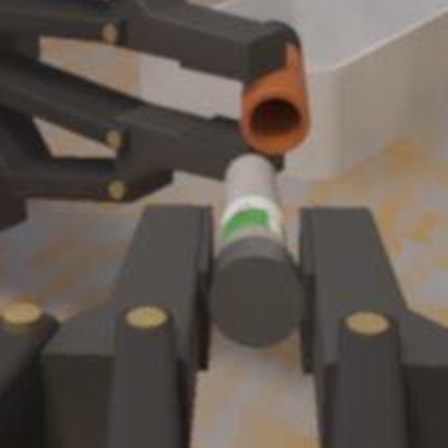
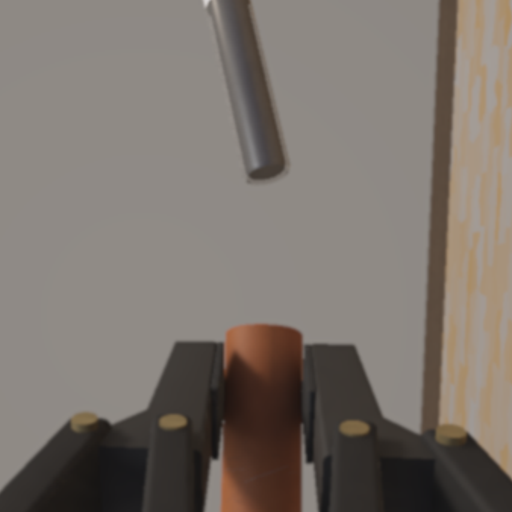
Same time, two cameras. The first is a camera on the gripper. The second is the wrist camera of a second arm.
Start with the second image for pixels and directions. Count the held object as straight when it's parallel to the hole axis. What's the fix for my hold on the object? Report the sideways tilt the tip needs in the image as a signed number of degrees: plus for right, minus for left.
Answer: -12.5°

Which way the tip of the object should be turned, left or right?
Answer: It should be turned to the left.

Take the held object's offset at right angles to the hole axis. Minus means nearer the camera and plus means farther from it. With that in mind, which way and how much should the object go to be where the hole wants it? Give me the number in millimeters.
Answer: +6 mm
